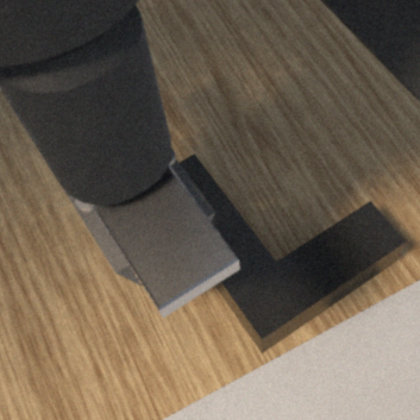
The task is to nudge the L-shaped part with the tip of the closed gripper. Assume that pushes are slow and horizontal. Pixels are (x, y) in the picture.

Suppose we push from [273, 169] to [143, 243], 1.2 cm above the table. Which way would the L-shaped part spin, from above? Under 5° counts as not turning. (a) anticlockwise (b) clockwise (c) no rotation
a

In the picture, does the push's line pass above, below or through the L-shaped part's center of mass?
Above it

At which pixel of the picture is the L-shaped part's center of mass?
[267, 254]

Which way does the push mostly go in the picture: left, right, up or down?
left
